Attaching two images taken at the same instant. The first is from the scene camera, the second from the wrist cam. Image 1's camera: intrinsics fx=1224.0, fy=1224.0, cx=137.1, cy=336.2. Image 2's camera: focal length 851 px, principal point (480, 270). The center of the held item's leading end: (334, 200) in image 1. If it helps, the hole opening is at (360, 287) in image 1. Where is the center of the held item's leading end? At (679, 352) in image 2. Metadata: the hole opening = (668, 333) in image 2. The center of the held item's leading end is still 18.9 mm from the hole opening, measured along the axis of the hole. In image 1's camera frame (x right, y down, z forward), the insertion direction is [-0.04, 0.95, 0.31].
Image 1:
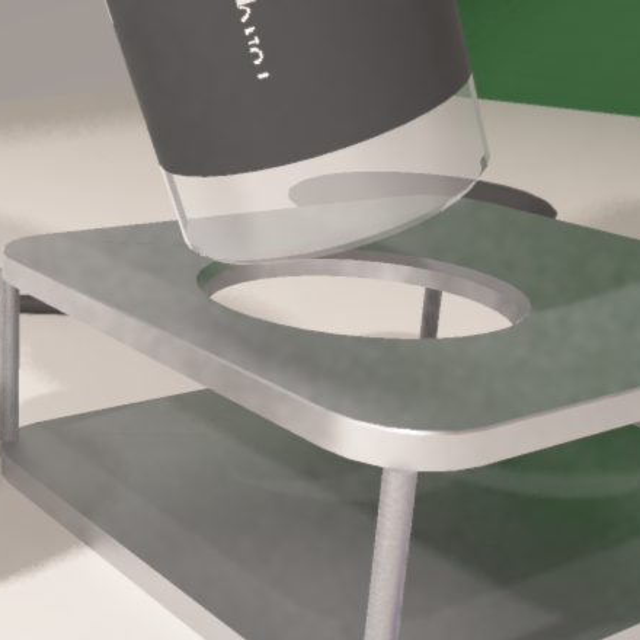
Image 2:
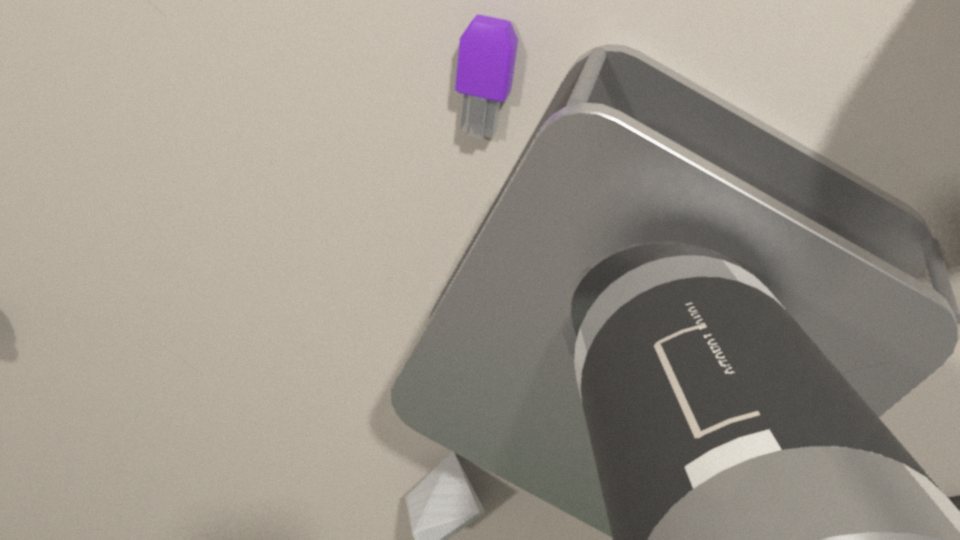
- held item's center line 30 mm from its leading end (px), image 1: (294, 54)
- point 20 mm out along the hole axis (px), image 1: (369, 191)
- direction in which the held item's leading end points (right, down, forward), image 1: [0.31, 0.88, 0.37]
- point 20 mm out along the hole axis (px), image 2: (662, 374)
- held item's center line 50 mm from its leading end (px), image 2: (726, 447)
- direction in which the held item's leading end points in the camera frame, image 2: [0.00, -0.35, 0.94]
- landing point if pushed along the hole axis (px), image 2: (684, 313)
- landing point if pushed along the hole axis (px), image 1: (326, 293)

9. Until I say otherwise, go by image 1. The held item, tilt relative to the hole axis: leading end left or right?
right

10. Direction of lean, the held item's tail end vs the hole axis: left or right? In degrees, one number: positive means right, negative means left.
-19

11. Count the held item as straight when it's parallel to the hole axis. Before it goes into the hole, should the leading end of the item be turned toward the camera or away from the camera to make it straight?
toward

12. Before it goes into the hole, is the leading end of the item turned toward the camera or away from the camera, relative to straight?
away

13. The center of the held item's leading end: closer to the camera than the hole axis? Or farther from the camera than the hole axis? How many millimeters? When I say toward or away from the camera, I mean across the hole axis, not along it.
closer, 6.6 mm
